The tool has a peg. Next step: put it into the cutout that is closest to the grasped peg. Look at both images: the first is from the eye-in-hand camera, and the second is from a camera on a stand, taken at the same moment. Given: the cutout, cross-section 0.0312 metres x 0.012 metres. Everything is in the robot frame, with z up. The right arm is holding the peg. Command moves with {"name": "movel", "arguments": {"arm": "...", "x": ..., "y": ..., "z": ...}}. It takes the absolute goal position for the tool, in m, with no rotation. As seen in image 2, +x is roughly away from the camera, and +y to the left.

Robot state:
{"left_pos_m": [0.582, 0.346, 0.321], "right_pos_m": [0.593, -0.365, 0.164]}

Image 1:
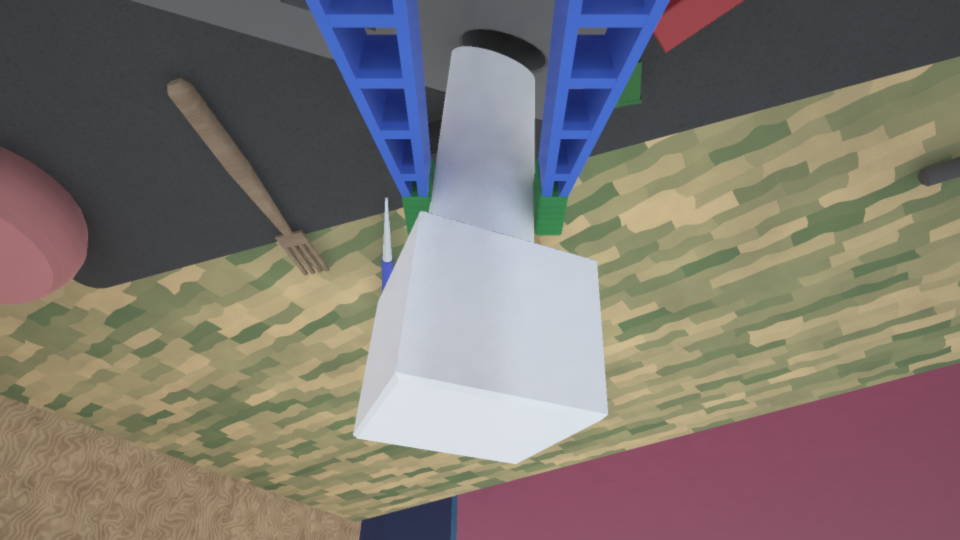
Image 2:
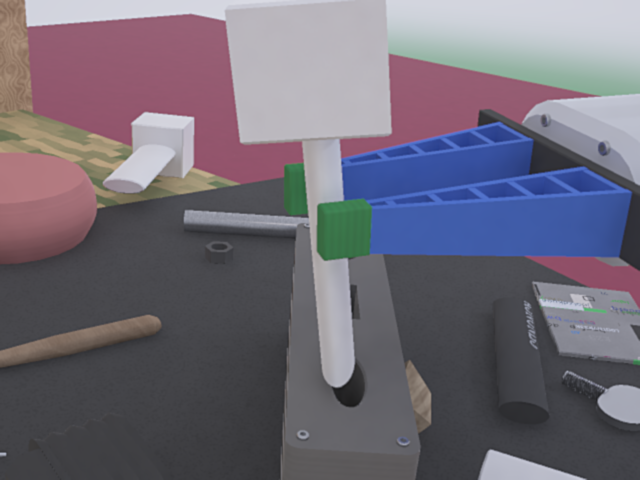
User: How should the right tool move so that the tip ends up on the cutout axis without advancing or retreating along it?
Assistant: {"name": "movel", "arguments": {"arm": "right", "x": 0.590, "y": -0.369, "z": 0.164}}
